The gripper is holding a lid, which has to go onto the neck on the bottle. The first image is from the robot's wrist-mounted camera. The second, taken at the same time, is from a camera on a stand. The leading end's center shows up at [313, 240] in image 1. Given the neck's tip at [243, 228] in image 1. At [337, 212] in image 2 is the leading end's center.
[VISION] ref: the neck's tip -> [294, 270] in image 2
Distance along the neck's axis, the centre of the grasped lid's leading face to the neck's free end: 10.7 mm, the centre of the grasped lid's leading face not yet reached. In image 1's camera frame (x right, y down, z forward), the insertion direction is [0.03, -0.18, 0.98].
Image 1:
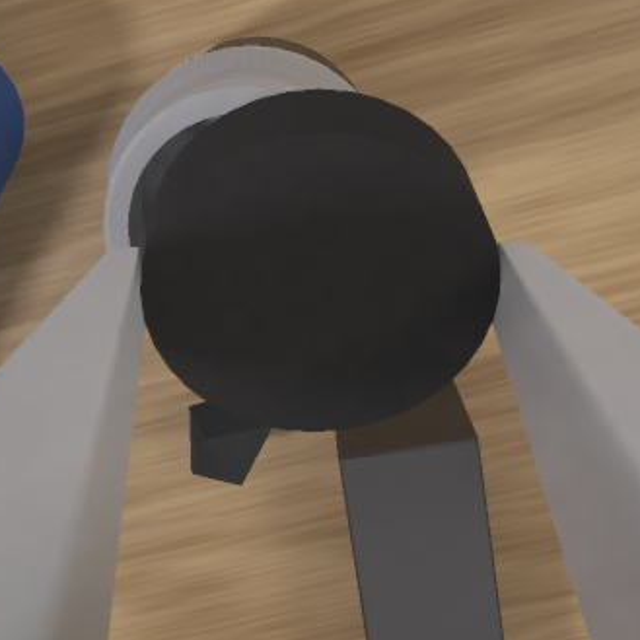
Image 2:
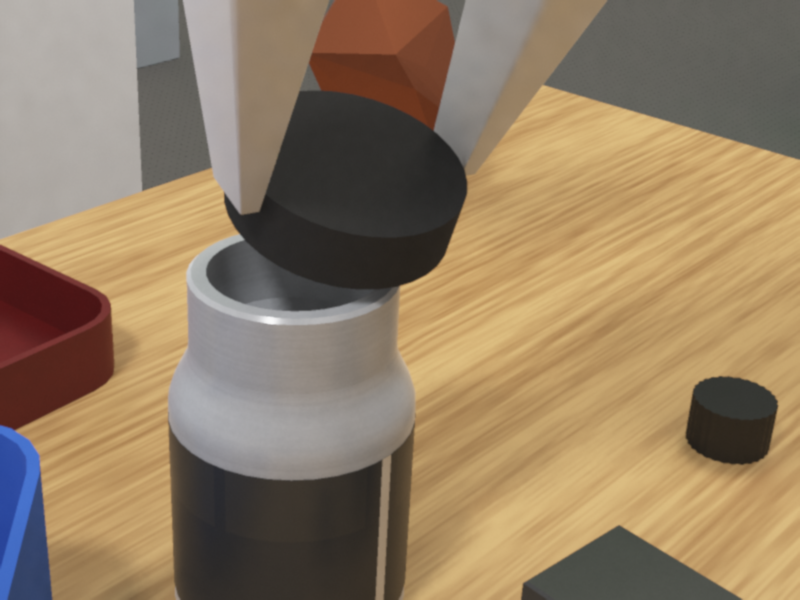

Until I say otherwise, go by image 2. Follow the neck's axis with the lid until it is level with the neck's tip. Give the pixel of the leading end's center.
[336, 258]
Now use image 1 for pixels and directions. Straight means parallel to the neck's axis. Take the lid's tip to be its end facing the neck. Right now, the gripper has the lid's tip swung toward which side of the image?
Left
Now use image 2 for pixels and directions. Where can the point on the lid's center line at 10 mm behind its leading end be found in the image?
[348, 174]
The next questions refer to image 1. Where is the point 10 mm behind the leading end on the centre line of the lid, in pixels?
[318, 278]
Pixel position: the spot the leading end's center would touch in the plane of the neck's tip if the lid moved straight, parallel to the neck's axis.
[312, 224]
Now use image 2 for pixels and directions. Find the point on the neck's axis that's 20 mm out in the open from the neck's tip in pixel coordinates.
[295, 181]
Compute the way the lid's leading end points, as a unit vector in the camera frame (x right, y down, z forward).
[-0.25, 0.73, 0.64]
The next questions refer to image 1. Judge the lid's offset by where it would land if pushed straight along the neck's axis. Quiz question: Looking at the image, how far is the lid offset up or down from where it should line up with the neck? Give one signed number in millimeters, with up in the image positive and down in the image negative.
+0.7 mm
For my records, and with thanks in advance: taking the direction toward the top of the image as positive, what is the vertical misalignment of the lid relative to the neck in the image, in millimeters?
+0.7 mm
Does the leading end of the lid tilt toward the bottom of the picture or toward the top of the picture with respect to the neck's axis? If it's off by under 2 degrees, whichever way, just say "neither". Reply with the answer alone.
up
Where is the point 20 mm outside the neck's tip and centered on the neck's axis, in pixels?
[237, 261]
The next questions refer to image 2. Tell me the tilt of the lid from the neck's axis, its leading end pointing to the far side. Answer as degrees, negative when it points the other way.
+14.2
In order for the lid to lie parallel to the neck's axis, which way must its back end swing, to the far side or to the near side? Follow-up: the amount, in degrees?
far side, 14.2 degrees
